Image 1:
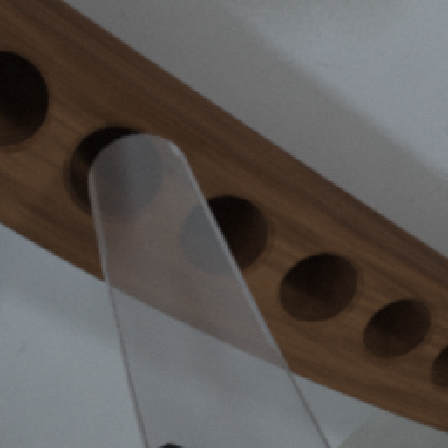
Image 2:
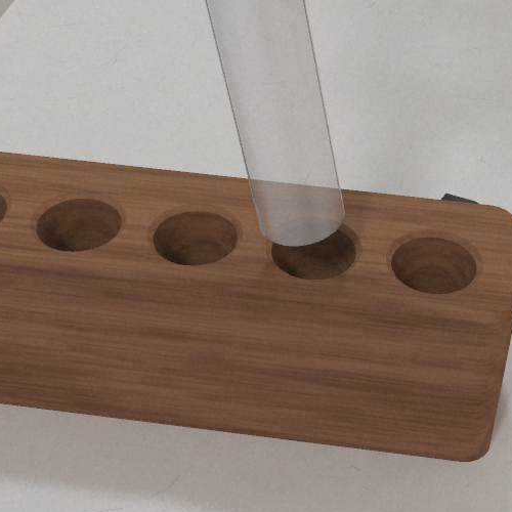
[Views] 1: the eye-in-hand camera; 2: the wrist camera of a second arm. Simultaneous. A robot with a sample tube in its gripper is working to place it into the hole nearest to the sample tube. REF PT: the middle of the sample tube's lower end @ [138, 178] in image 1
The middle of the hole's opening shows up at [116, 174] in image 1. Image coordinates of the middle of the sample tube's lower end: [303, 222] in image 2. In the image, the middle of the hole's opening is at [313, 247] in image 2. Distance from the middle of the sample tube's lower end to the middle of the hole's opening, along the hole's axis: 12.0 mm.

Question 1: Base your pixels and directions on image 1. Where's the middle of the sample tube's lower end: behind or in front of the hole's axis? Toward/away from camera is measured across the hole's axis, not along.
in front

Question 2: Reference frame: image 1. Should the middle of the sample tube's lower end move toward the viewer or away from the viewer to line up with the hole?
away

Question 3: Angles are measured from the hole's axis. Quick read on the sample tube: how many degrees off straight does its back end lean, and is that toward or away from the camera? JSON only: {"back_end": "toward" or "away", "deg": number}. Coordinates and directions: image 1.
{"back_end": "away", "deg": 9}

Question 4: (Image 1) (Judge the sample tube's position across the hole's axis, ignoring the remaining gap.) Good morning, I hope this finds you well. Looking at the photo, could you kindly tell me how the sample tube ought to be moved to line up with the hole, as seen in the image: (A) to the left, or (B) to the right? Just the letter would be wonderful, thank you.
A

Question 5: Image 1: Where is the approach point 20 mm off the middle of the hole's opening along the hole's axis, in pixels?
[113, 213]

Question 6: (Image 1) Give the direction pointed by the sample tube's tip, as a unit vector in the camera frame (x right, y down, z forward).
[-0.36, -0.41, 0.84]

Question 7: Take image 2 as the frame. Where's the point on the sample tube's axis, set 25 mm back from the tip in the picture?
[282, 128]

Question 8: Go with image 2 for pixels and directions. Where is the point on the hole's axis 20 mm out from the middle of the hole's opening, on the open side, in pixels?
[315, 180]

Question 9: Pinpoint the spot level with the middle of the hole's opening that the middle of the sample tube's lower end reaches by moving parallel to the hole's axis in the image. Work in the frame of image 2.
[302, 261]

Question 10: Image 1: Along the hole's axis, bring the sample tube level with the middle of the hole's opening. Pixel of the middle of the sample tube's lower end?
[138, 157]
